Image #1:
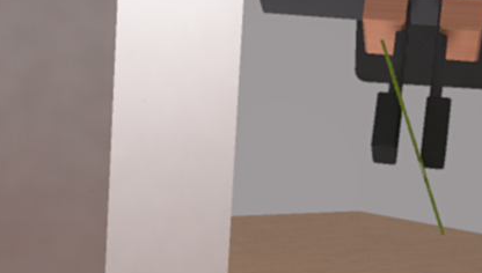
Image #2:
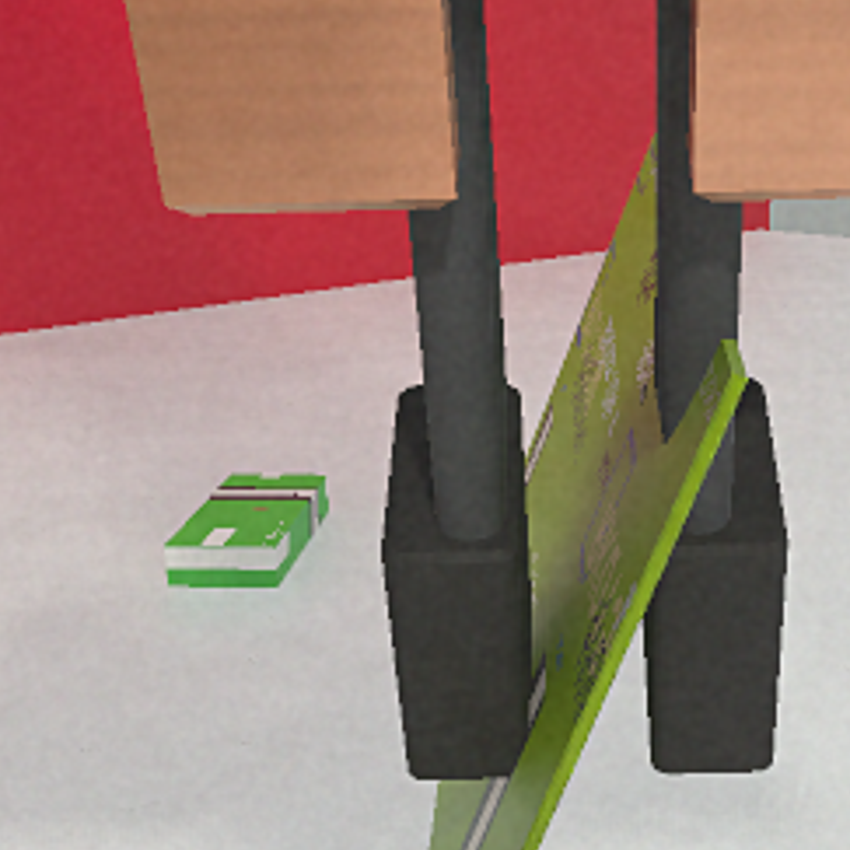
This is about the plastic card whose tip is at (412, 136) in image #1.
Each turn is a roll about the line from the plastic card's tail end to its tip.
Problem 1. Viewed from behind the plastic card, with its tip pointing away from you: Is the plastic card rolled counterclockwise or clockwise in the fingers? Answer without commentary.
clockwise

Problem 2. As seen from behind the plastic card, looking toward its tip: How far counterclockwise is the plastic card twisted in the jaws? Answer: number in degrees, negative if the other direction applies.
-23.2

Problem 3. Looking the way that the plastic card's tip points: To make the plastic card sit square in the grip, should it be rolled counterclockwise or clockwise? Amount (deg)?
23.2 deg counterclockwise

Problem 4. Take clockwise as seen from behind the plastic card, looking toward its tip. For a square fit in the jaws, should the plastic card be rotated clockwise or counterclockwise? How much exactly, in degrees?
23.2 deg counterclockwise

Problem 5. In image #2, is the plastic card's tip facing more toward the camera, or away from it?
away
